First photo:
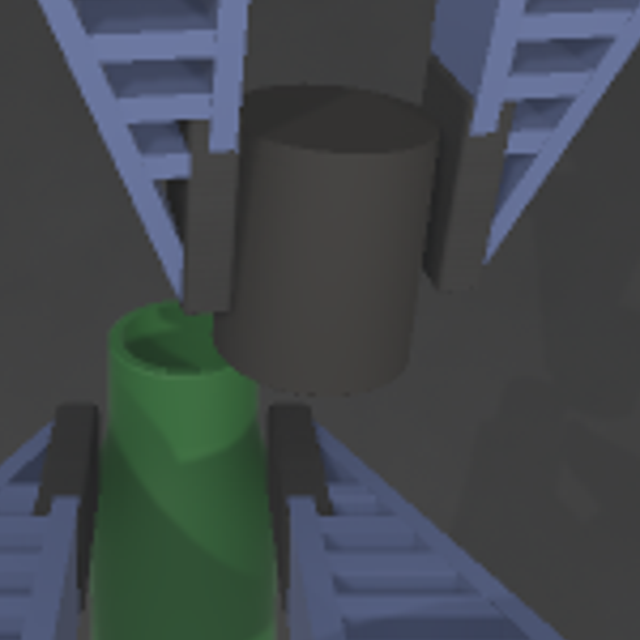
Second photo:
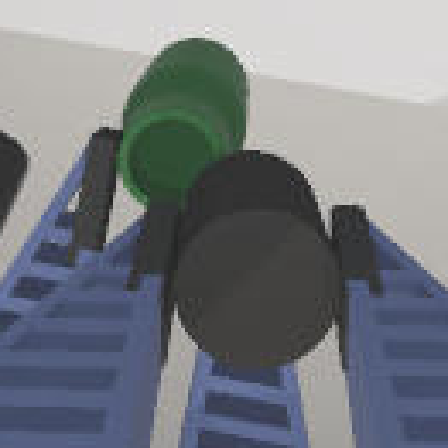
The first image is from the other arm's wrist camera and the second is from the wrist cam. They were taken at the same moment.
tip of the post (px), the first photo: x=183, y=335
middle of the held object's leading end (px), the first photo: x=309, y=342
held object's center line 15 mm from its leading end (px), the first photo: x=321, y=229
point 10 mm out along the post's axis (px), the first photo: x=183, y=264
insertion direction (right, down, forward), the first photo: [0.00, 0.94, 0.34]
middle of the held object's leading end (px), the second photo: x=250, y=216
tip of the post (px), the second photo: x=171, y=162
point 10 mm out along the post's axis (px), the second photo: x=165, y=179
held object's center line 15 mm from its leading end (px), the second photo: x=253, y=250
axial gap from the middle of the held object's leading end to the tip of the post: 3 mm
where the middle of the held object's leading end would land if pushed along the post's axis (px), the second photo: x=250, y=211
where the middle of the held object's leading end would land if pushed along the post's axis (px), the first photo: x=309, y=361
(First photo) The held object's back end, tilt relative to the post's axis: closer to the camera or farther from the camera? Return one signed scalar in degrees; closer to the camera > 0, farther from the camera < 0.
0
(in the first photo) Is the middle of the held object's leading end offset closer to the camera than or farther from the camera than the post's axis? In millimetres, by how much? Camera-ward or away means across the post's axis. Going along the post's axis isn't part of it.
5 mm closer
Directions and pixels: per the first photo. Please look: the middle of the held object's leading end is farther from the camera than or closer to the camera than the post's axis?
closer
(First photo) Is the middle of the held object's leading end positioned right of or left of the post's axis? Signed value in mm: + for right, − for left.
16
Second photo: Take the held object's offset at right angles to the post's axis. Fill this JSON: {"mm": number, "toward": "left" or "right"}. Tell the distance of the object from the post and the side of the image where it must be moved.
{"mm": 15, "toward": "left"}
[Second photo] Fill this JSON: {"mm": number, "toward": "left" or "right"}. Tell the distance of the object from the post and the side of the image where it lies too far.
{"mm": 15, "toward": "right"}
